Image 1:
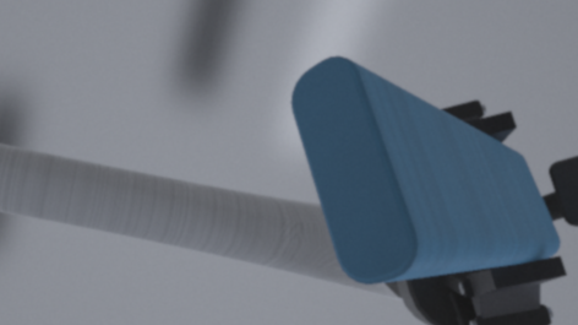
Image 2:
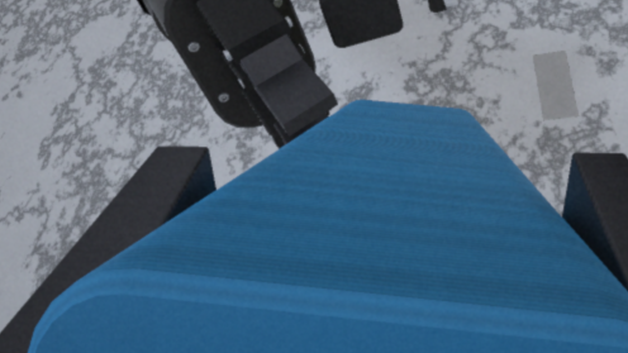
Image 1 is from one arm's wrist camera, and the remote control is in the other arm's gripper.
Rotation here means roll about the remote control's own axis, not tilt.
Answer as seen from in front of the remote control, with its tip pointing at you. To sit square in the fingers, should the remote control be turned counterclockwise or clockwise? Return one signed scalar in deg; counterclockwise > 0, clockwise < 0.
-4
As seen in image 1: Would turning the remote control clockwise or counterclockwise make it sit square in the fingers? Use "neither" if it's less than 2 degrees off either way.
Clockwise
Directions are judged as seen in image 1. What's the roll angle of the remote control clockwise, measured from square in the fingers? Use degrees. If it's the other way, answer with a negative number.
-4
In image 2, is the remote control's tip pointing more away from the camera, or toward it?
Away
